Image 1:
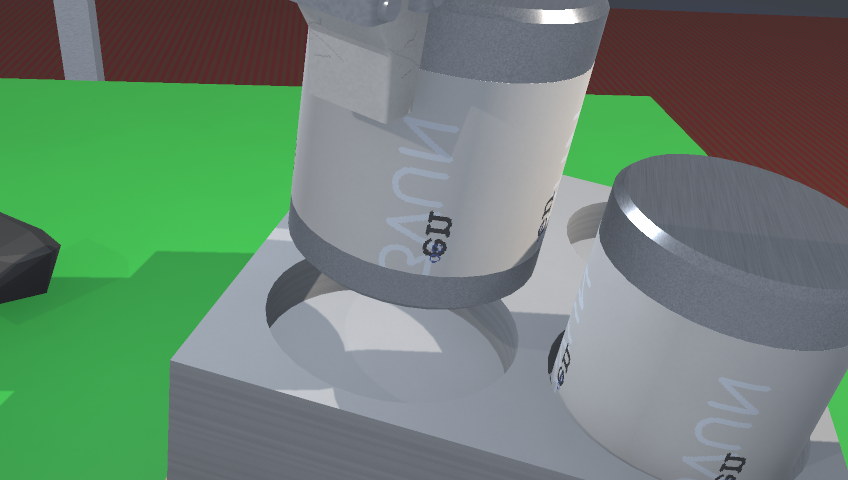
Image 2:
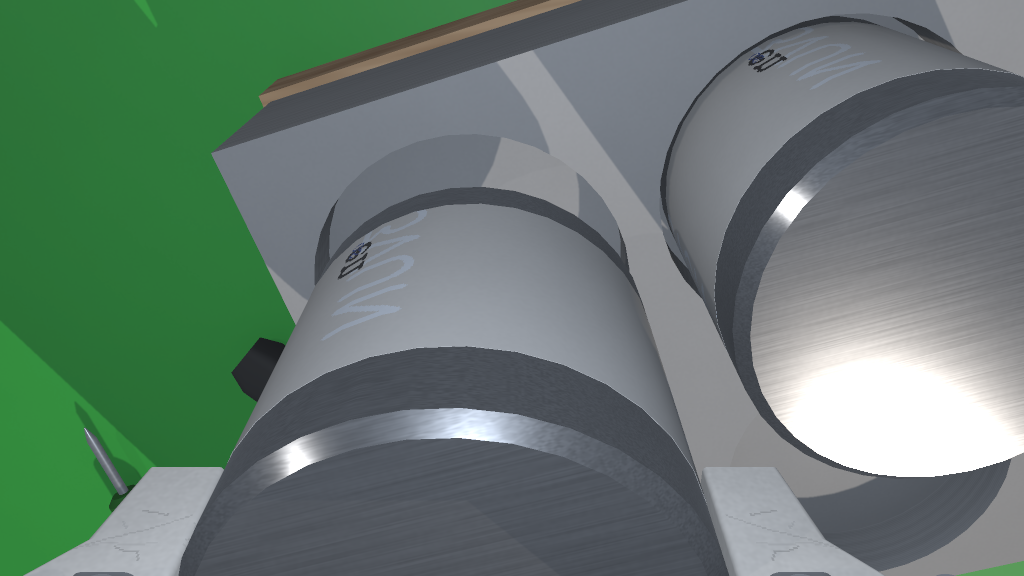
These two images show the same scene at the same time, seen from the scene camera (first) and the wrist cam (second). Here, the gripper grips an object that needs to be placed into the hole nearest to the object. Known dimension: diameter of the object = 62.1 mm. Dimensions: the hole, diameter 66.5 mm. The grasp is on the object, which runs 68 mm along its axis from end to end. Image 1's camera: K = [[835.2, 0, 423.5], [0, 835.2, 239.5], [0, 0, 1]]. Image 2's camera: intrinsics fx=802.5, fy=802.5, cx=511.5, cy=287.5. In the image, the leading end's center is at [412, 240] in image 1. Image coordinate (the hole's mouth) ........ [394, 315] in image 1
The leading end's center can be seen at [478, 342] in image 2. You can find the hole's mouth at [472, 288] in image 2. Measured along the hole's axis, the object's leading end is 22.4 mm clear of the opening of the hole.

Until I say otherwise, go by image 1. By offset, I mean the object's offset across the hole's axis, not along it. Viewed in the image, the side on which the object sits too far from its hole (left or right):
Right
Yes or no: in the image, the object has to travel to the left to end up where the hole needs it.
Yes
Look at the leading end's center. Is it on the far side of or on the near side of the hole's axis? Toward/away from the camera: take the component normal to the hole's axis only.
far side
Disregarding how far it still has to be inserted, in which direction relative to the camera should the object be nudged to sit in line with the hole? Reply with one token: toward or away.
toward
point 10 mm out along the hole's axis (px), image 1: [400, 284]
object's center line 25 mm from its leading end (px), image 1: [430, 150]
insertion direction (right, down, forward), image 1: [-0.17, 0.85, 0.51]
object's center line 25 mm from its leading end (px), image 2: [472, 421]
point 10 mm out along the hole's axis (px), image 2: [470, 310]
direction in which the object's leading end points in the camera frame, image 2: [0.00, -0.44, 0.90]
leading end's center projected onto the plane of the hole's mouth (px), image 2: [482, 288]
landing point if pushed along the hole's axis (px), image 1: [398, 312]
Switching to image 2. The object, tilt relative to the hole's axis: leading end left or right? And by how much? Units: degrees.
0°
